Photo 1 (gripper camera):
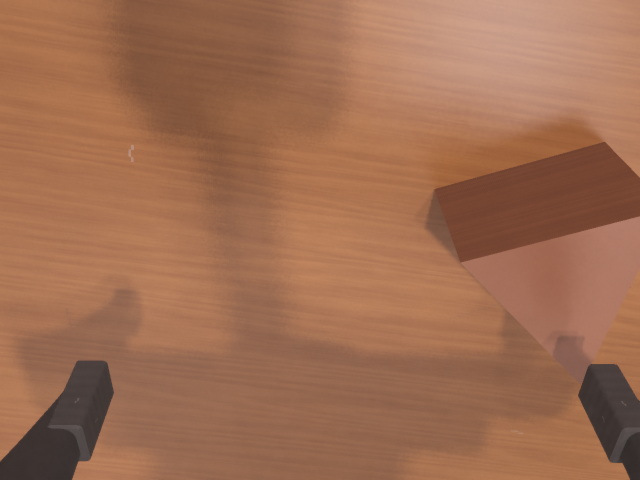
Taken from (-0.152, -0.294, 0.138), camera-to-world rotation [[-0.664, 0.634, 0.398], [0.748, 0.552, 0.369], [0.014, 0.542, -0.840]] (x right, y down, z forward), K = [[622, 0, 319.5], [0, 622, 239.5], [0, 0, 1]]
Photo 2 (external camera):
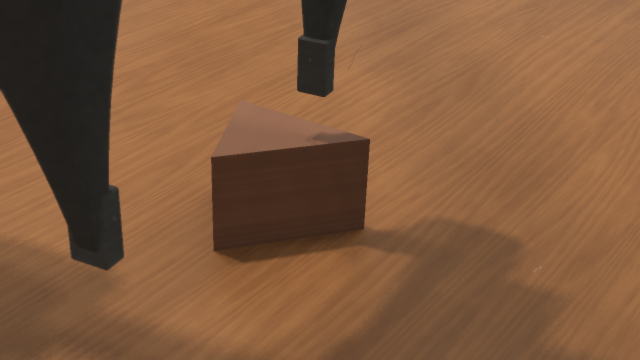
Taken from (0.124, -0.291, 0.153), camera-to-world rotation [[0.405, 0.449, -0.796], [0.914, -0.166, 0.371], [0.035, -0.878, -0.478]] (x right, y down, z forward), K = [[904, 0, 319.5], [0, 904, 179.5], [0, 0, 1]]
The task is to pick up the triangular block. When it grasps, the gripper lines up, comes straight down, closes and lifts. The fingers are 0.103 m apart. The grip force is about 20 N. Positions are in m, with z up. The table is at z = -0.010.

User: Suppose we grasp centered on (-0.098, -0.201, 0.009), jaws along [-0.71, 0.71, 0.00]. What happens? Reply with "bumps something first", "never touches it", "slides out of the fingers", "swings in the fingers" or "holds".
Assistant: holds
